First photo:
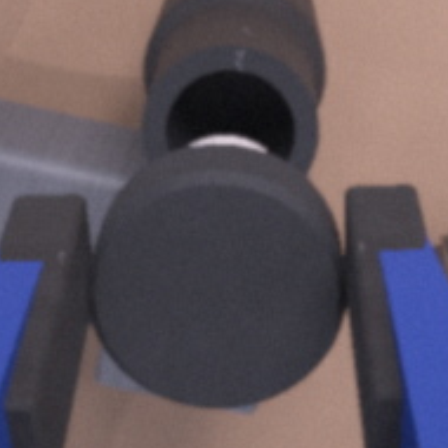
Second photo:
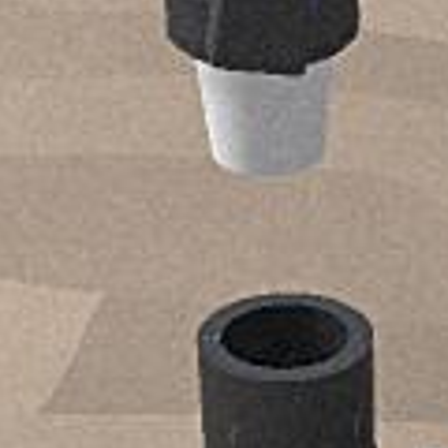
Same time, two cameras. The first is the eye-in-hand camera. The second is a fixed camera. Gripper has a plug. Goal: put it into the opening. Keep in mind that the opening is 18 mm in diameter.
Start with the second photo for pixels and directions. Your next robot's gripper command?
Shift the plug 1.1 mm to the right. Then push it straight in.
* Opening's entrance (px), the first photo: [230, 132]
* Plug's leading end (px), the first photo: [224, 198]
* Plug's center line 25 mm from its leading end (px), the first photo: [217, 291]
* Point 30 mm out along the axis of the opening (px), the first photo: [224, 212]
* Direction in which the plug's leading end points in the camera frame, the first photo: [-0.02, -0.31, 0.95]
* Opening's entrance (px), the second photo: [285, 335]
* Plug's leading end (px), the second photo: [269, 151]
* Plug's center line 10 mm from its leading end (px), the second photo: [265, 81]
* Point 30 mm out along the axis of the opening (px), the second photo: [276, 139]
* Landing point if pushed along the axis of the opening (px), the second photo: [277, 336]
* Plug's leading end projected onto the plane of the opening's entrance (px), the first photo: [230, 124]
